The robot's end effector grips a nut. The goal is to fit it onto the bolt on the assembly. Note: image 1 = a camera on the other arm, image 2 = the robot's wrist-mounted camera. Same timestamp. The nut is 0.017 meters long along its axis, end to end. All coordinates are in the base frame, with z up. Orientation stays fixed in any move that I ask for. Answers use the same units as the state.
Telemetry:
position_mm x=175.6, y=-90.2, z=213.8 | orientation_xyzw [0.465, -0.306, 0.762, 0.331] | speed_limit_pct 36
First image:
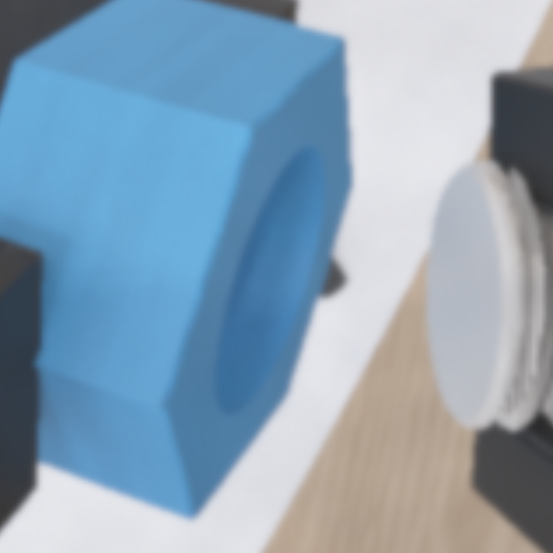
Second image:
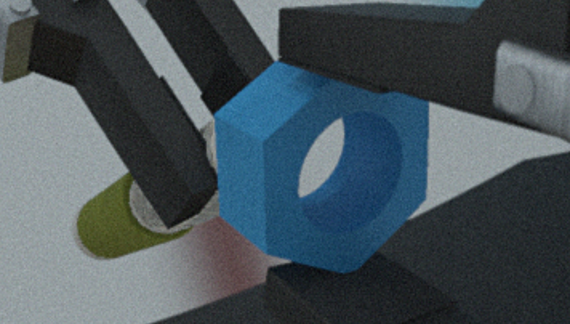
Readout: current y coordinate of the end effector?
-90.2 mm
